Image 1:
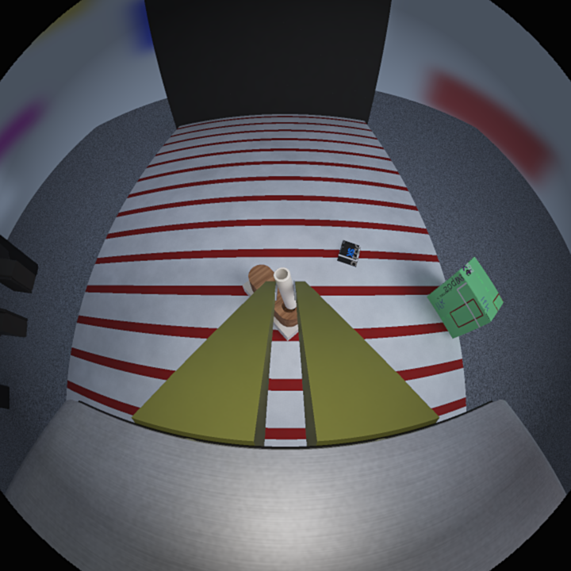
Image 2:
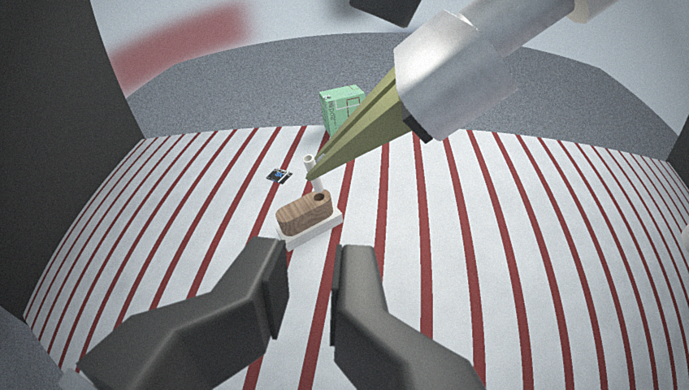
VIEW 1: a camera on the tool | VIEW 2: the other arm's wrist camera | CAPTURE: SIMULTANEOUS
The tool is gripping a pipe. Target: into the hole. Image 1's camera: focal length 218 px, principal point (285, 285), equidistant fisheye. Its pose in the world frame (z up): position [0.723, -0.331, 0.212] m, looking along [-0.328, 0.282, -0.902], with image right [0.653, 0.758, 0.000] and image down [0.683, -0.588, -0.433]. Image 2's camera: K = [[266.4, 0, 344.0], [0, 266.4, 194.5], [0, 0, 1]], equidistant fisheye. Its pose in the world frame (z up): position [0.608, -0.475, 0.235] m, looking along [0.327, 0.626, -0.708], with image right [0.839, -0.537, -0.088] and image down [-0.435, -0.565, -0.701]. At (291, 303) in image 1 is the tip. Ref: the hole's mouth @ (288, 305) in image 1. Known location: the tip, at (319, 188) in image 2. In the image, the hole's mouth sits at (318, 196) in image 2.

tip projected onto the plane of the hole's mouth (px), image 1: (290, 307)
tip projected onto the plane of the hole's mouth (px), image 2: (320, 195)
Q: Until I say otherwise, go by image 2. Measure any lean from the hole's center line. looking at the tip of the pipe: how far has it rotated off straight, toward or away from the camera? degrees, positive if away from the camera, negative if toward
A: +7°
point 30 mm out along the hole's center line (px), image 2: (314, 175)
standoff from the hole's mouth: 10.2 mm
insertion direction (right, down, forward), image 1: [0.00, 0.43, 0.90]
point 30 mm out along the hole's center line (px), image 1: (289, 291)
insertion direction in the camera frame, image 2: [0.09, 0.70, 0.71]
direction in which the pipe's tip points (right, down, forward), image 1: [0.15, 0.46, 0.87]
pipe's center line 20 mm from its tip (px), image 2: (314, 176)
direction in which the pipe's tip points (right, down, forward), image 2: [0.15, 0.59, 0.80]
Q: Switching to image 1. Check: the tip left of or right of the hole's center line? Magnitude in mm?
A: 1.8 mm right
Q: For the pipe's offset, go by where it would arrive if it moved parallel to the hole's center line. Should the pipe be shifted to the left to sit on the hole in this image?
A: Yes
